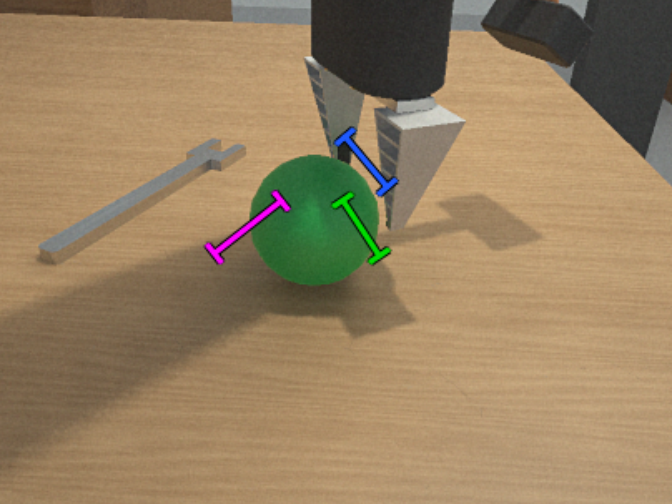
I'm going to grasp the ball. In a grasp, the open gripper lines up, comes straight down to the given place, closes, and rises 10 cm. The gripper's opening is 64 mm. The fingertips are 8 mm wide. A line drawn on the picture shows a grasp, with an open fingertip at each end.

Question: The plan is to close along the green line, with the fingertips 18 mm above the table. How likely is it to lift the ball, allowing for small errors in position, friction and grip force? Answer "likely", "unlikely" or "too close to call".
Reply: unlikely
